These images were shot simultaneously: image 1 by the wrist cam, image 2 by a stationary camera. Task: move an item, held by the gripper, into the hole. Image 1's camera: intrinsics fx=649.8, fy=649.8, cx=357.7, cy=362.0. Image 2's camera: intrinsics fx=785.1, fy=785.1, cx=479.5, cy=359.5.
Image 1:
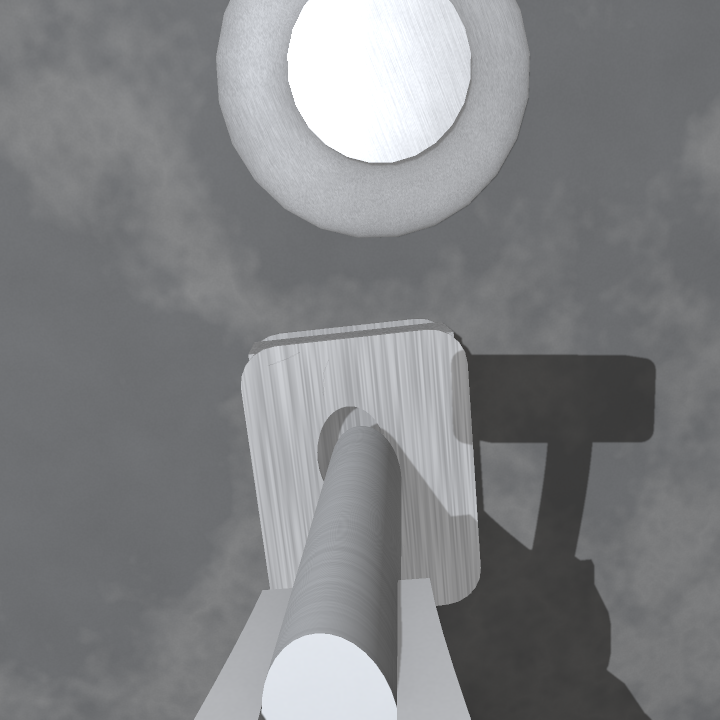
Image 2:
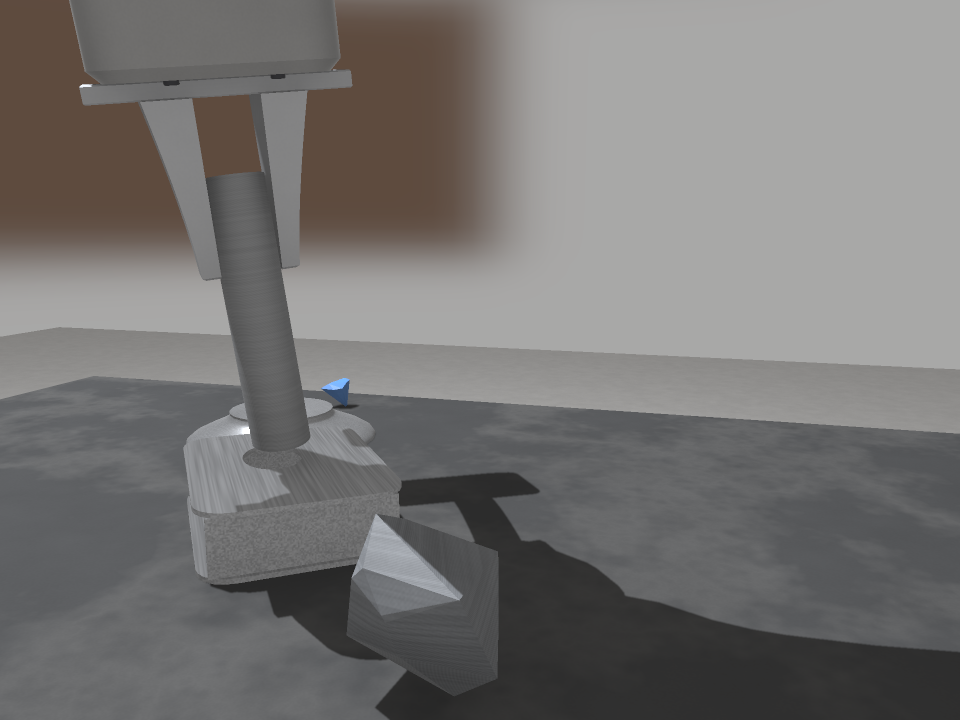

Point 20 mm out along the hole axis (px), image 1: (356, 480)
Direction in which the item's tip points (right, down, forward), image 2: [0.12, 0.97, 0.21]
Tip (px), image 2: (281, 439)

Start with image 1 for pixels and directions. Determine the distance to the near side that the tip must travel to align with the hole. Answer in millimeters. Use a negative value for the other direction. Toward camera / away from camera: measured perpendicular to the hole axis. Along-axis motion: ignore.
4.3

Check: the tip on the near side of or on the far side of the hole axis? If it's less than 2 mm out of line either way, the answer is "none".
Far side

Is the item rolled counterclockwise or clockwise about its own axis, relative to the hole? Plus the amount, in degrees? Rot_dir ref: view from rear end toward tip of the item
1° counterclockwise
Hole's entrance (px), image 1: (352, 456)
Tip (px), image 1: (365, 476)
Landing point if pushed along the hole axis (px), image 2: (282, 458)
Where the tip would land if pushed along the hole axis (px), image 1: (363, 467)
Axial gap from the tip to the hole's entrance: 8.0 mm
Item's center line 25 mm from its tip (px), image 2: (270, 378)

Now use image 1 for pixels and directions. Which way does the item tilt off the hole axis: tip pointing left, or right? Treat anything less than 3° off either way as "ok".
Right
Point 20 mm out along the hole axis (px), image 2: (270, 408)
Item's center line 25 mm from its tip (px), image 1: (360, 512)
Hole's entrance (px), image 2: (272, 456)

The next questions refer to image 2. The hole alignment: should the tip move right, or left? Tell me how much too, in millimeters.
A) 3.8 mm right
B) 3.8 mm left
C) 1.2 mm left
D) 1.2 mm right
B

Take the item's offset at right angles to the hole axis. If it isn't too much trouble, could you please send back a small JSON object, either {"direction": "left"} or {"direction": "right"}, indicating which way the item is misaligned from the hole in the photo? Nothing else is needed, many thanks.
{"direction": "right"}
